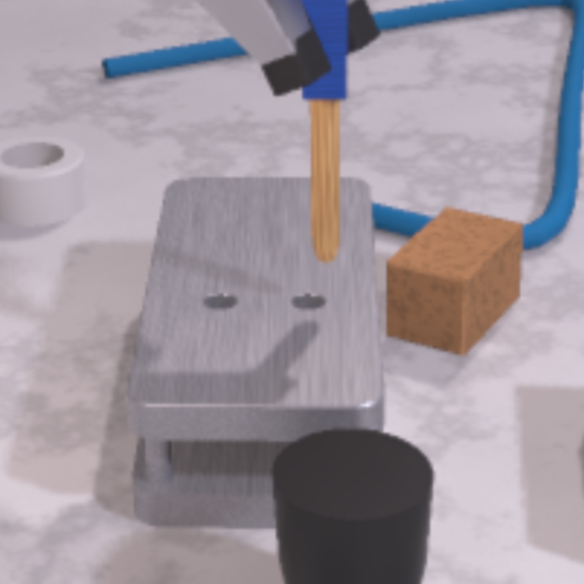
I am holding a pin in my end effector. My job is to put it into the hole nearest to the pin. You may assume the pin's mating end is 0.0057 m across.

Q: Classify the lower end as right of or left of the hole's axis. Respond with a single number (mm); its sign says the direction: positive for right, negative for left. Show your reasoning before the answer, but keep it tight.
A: Lower end at (326, 258), hole at (308, 301)
Gap along the axis ≈ 10.8 mm
Pushed straight in, it lands at (326, 305)
Its miss has a component of 17.9 px right
Scale that way ≈ 4.89 px/mm
Offset = 17.9 / 4.89 = 3.7 mm
Answer: 3.7
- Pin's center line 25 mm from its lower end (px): (325, 144)
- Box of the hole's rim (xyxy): [291, 293, 325, 309]
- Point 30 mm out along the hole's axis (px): (307, 168)
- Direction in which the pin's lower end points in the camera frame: [0.05, 0.91, 0.40]
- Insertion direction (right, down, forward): [0.05, 0.91, 0.42]
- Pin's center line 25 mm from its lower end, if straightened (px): (325, 144)
